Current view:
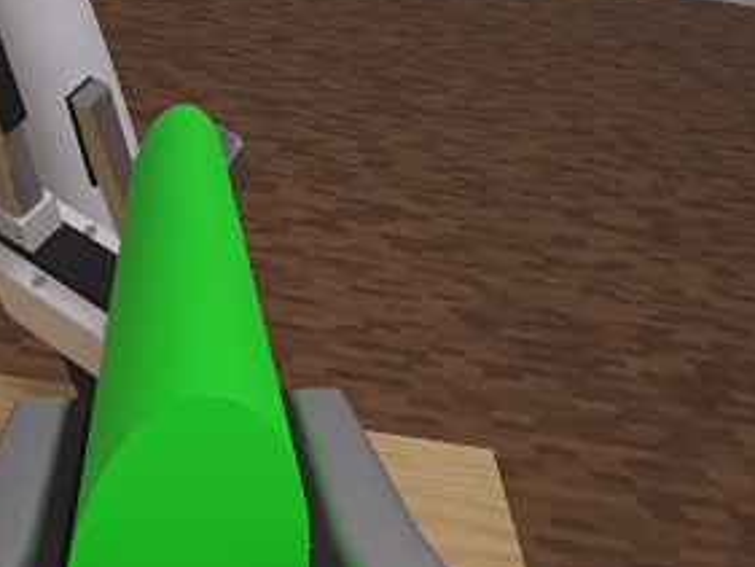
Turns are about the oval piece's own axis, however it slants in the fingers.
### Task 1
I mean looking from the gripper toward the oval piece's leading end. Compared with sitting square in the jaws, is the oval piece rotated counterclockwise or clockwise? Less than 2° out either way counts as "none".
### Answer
Clockwise
